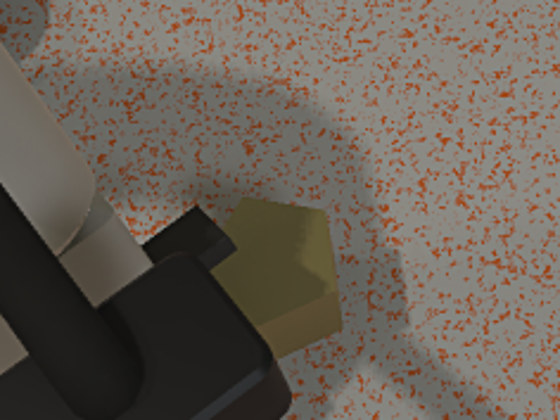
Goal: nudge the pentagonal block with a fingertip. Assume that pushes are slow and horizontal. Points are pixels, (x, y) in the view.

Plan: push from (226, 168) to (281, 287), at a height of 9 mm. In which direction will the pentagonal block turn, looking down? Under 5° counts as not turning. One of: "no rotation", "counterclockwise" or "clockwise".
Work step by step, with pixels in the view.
In the view, it goes mostly down.
The center of mass is at (278, 279). Projected to the push's height, it's at (282, 289).
The push's line passes through the center of mass.
Pushing down, through the center of mass, slides it with almost no turn.
Answer: no rotation
